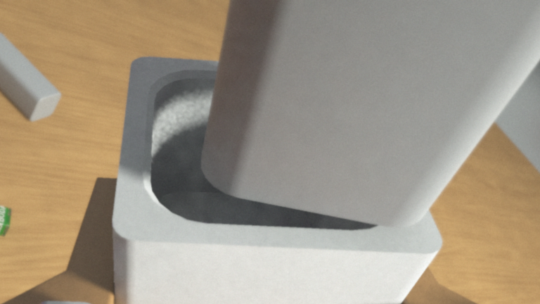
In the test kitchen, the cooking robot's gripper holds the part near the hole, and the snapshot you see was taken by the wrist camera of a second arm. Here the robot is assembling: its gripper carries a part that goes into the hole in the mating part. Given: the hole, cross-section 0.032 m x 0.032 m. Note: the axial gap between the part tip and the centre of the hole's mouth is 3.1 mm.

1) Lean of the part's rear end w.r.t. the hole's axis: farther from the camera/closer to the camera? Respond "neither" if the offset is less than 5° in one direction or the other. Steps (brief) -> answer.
Tip at (310, 138)
10 mm back along its center line: (334, 77)
If it were straight, that would be at (332, 74)
The difference has a component of 2.0 px closer to the camera
At about 4.23 px/mm, that's 2.0 / 4.23 = 0.5 mm
Its rear end leans asin(0.5 / 10) = 3° that way, so its tip points farther from the camera
Answer: neither
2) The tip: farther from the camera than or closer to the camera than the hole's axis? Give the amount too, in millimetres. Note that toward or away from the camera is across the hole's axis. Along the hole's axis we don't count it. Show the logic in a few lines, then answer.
Tip at (310, 138), hole at (263, 137)
Gap along the axis ≈ 3.1 mm
Pushed straight in, it lands at (304, 155)
Its miss has a component of 6.3 px closer to the camera
Scale that way ≈ 4.36 px/mm
Offset = 6.3 / 4.36 = 1.4 mm
Answer: Closer, 1.4 mm
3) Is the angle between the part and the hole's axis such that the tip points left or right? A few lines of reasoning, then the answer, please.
Tip at (310, 138)
10 mm back along its center line: (334, 77)
If it were straight, that would be at (332, 74)
The difference has a component of 3.3 px right
At about 8.41 px/mm, that's 3.3 / 8.41 = 0.4 mm
Its rear end leans asin(0.4 / 10) = 2° that way, so its tip points left
Answer: Left
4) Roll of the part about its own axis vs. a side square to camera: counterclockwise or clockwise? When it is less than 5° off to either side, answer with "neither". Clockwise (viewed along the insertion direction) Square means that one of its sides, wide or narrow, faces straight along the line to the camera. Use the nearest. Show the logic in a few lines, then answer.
Across its tip, its midline runs from (215, 119) to (407, 156)
Square to the camera, that would run from (220, 106) to (407, 172)
So it's rolled about 14° counterclockwise
Answer: Counterclockwise
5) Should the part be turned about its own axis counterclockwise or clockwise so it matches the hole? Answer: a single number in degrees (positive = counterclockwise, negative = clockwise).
10
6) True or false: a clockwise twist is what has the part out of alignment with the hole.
True
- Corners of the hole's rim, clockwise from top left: (155, 70), (346, 82), (405, 226), (148, 214)
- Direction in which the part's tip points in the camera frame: [-0.10, 0.64, 0.76]
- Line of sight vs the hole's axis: 53°
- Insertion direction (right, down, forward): [-0.08, 0.69, 0.72]
